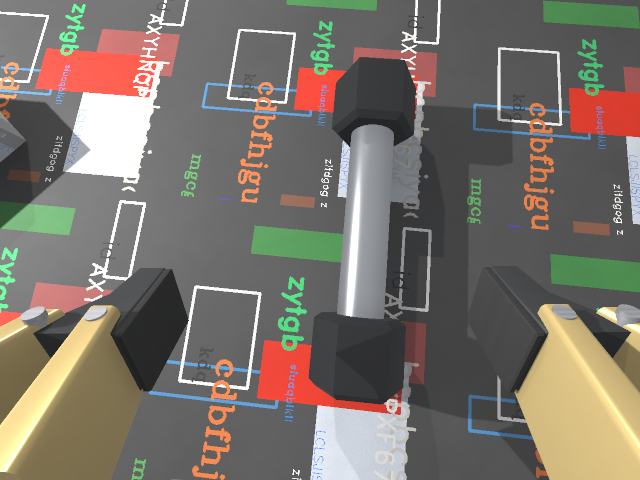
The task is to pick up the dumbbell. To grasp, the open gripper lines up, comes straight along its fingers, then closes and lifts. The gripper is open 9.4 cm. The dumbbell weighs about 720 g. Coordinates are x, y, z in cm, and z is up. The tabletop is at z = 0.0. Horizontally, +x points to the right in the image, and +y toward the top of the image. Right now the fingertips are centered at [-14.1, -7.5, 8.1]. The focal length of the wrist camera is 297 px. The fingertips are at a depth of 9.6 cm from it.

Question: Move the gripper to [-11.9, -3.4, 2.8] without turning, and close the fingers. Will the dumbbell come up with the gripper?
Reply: Yes
